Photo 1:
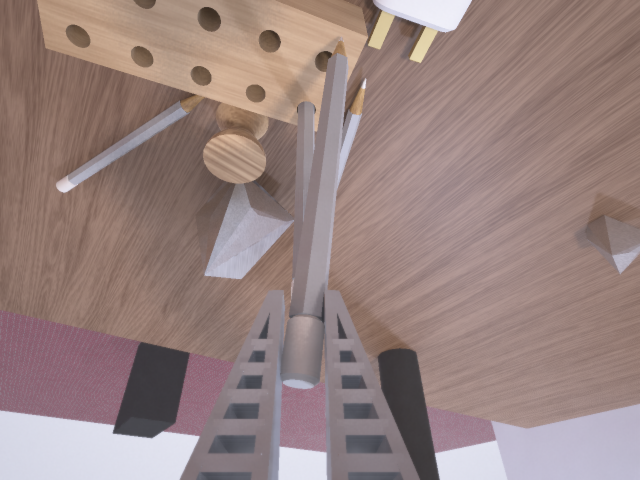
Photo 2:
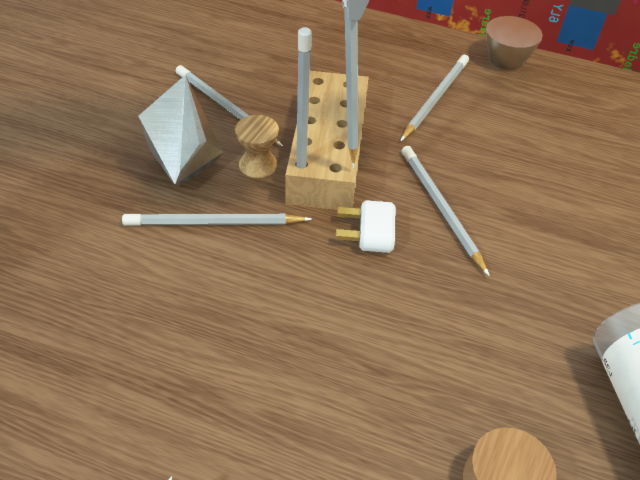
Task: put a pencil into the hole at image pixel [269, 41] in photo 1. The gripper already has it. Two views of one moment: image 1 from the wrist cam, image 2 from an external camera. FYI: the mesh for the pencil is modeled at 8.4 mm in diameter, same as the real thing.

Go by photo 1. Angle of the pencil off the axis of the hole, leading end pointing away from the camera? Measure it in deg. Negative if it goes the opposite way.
-4
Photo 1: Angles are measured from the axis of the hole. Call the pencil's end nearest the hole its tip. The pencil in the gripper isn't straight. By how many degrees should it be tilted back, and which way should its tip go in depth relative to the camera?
4°, tip away from the camera
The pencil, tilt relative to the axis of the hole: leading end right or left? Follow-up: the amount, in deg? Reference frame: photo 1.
6° right
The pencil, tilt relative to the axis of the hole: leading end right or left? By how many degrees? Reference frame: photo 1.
6° right
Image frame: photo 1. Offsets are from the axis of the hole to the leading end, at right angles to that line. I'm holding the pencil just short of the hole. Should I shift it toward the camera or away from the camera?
I should shift it away from the camera.
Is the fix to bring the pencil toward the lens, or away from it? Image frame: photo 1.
Away from the lens, 4.2 mm.
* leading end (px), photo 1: [341, 37]
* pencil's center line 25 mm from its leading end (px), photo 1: [337, 71]
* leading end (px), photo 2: [353, 167]
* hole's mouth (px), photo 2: [339, 145]
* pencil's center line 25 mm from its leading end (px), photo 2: [353, 139]
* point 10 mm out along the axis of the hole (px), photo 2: [339, 135]
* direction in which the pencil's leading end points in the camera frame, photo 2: [0.05, 0.71, 0.70]
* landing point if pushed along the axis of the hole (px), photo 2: [353, 171]
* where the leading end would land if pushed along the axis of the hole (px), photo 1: [341, 33]
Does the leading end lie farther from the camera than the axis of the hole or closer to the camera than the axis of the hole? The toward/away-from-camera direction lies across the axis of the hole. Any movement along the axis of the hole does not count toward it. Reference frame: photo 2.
closer
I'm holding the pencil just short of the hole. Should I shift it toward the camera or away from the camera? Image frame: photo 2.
I should shift it away from the camera.
